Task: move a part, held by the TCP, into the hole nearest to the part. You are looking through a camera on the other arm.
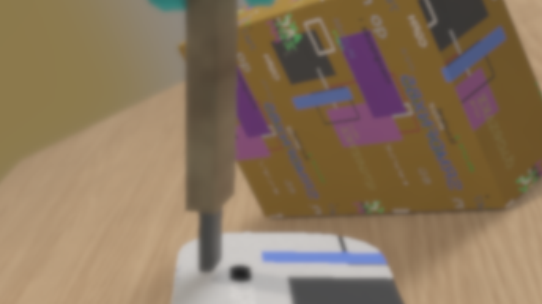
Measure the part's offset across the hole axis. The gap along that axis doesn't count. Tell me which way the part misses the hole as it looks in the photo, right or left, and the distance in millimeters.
Left, 3 millimeters

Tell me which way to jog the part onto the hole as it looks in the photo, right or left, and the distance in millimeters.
Right, 3 millimeters

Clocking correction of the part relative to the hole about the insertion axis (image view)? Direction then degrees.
CCW 16 deg

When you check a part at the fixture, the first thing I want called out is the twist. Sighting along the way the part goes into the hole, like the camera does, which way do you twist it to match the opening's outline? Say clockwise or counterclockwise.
counterclockwise

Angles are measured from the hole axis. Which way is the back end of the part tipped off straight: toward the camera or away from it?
The back end is tipped toward the camera.
